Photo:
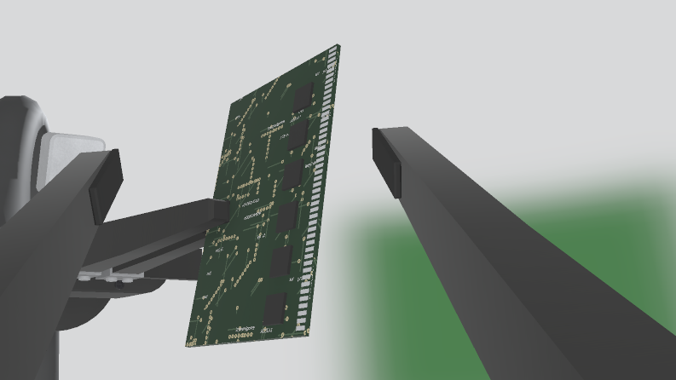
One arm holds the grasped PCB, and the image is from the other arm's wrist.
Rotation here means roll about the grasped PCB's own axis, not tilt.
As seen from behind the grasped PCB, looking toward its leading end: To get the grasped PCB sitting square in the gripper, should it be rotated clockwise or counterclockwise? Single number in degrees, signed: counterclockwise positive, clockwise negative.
-11.9
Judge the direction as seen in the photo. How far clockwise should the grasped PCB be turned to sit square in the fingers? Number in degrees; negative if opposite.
-11.9
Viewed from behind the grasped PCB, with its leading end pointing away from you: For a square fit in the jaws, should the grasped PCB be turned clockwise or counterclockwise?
Clockwise
